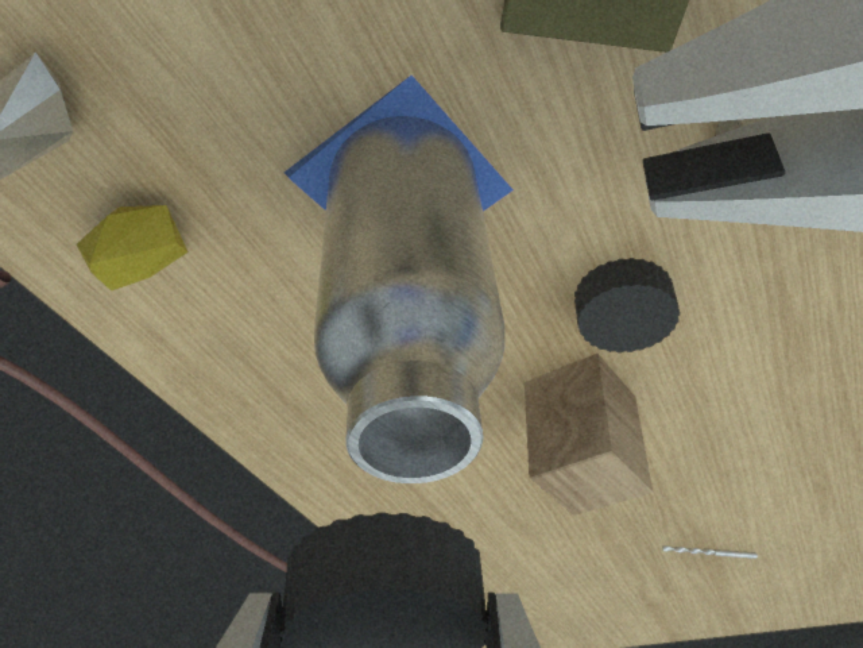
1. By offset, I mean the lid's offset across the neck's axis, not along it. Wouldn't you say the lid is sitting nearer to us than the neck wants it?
No
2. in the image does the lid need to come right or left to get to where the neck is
right
